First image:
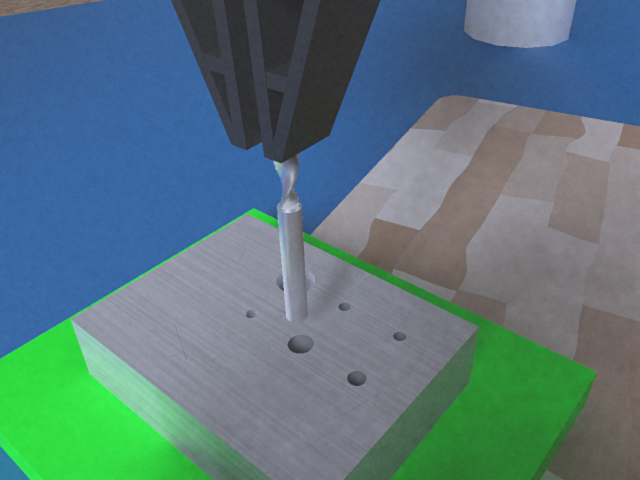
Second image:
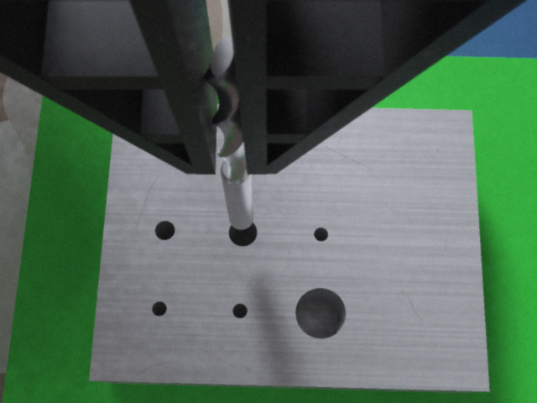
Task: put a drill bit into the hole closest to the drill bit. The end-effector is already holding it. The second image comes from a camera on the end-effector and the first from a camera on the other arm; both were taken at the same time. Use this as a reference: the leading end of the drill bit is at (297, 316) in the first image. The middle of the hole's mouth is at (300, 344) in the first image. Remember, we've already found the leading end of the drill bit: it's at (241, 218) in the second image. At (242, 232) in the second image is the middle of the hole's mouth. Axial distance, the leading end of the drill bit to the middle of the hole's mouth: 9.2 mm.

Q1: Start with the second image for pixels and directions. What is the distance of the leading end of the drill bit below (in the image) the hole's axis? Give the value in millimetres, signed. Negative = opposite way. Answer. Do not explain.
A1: -1
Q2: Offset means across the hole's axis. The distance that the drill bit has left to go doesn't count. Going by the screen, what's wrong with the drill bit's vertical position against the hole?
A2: It's high
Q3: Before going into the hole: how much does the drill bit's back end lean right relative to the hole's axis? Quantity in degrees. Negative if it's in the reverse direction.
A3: 0
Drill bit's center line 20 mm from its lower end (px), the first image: (292, 244)
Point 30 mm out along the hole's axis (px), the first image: (294, 240)
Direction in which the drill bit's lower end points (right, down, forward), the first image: [0.02, 0.82, 0.57]
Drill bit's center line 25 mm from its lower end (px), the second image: (236, 178)
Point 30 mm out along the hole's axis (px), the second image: (236, 190)
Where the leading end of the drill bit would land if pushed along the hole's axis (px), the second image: (242, 229)
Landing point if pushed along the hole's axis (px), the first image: (298, 345)
